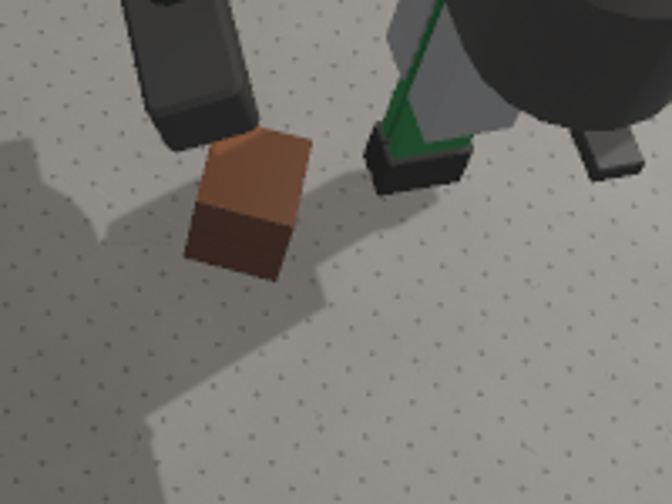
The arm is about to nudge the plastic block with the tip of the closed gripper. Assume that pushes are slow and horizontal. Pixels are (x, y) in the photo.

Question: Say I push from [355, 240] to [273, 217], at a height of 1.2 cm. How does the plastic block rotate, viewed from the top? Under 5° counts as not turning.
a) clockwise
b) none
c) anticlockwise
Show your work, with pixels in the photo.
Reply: In the photo, it goes mostly left.
The center of mass is at [246, 199]. Projected to the push's height, it's at [244, 208].
The push's line passes through the center of mass.
Pushing left, through the center of mass, slides it with almost no turn.
Answer: b
